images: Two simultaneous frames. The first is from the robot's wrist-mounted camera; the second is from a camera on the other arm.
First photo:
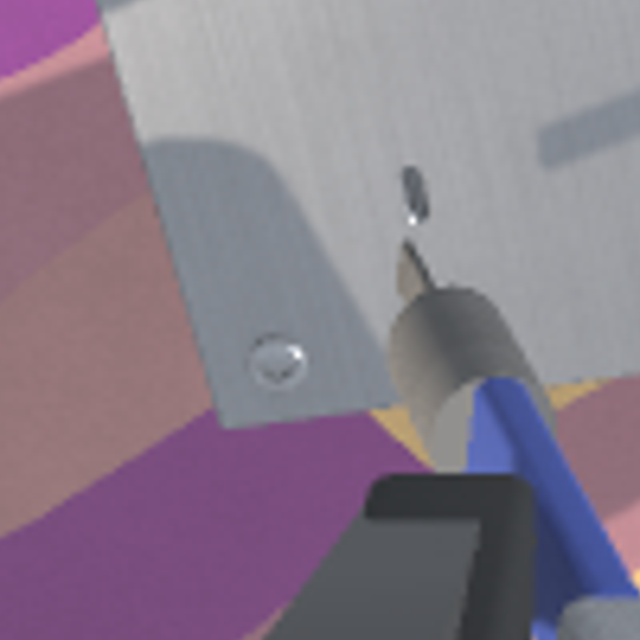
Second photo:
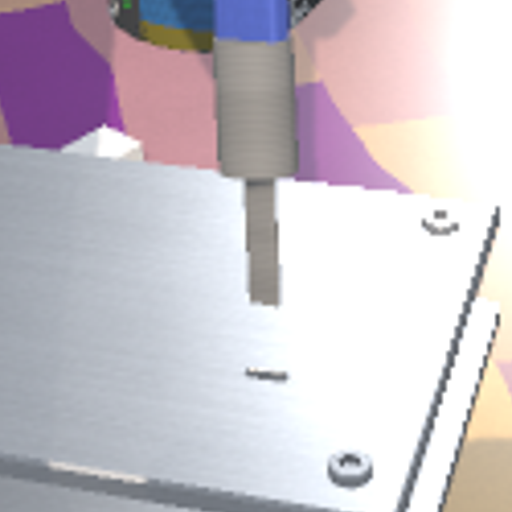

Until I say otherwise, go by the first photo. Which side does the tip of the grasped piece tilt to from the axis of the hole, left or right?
Left

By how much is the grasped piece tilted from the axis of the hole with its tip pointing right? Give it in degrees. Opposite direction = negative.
-15

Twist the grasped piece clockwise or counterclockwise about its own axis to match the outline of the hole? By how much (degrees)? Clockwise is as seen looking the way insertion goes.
Can't tell exactly from this view: somewhere between 7 deg counterclockwise and 37 deg counterclockwise. A closer look or another angle would help.

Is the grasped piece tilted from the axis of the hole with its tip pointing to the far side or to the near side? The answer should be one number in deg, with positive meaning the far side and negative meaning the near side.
12

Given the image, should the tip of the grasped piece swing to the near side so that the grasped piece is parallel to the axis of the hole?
Yes
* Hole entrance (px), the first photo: (415, 195)
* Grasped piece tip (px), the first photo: (403, 264)
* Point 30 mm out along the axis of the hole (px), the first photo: (366, 460)
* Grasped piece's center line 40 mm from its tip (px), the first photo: (554, 556)
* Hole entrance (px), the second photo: (267, 374)
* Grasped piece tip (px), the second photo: (265, 303)
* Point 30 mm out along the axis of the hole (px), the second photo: (253, 109)
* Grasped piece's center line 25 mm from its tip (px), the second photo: (252, 47)
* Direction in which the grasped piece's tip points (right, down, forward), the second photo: [0.05, 1.00, 0.05]
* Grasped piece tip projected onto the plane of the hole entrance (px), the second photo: (269, 374)
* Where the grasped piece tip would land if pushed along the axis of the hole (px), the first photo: (415, 197)
